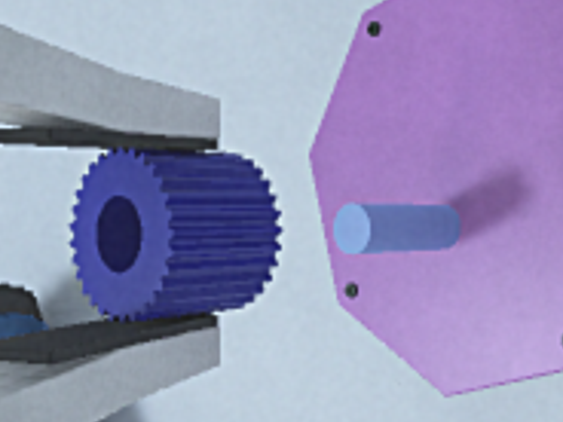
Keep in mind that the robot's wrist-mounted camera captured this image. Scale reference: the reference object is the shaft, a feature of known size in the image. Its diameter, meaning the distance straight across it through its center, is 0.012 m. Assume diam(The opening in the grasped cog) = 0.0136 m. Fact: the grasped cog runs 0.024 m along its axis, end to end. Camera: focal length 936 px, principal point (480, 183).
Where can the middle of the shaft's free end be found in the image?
(351, 229)
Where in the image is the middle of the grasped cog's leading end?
(228, 231)
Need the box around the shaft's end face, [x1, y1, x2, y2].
[333, 203, 370, 254]
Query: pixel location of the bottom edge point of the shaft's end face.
(351, 254)
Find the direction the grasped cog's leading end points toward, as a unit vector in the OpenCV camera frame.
[0.58, 0.02, 0.81]
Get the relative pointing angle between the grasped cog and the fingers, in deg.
16
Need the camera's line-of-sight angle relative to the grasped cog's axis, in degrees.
51
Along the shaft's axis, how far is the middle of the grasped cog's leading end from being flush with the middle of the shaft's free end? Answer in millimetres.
41.2 mm
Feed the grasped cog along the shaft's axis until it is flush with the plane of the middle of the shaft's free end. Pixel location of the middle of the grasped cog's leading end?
(373, 228)
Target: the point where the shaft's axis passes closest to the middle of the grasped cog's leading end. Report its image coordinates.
(205, 232)
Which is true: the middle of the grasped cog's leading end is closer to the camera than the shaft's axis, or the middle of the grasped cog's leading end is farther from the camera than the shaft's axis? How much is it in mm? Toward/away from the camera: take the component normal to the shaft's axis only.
6.9 mm closer
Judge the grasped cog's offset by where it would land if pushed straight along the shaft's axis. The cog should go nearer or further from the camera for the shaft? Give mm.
Further, 6.9 mm.
